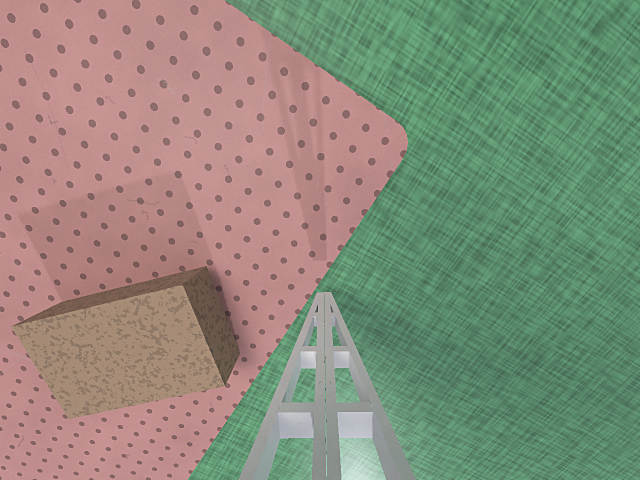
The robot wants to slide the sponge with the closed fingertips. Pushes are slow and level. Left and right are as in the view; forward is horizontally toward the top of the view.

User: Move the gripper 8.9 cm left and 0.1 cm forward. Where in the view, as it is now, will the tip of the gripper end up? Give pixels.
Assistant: (161, 293)

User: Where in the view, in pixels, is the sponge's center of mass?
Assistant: (138, 341)

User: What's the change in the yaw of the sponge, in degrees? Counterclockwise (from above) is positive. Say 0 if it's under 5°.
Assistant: 19

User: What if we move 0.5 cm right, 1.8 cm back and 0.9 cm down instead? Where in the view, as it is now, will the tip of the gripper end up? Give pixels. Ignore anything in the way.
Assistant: (332, 316)

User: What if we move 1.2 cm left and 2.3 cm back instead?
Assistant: (303, 333)

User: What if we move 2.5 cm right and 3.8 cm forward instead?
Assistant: (374, 227)
